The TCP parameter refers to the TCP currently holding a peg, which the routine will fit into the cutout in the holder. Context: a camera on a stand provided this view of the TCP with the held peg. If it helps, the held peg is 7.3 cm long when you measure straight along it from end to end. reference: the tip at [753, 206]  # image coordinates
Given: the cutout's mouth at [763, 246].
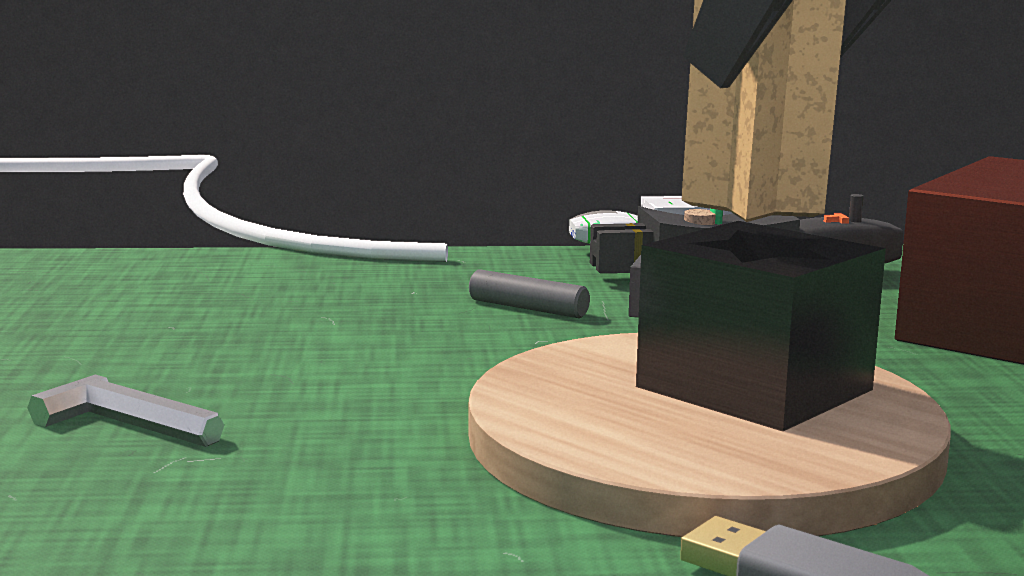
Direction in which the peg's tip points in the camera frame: [-0.02, 0.95, 0.31]
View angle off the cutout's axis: 77 degrees
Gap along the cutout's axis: 8 mm
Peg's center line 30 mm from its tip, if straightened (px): [762, 71]
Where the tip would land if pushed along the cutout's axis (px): [751, 240]

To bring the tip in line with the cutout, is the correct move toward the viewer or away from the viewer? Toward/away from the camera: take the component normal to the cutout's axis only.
Toward

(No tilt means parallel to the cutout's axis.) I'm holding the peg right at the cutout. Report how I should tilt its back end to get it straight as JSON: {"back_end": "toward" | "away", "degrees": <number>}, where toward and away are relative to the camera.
{"back_end": "away", "degrees": 3}

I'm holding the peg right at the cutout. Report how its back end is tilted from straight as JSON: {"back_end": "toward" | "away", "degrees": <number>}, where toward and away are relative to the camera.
{"back_end": "toward", "degrees": 3}

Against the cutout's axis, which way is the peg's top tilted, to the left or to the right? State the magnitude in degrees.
Right, 1 degree

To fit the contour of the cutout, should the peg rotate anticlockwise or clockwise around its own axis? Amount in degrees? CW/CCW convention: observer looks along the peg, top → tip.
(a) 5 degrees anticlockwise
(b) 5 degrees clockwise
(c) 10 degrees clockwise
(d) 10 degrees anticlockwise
c
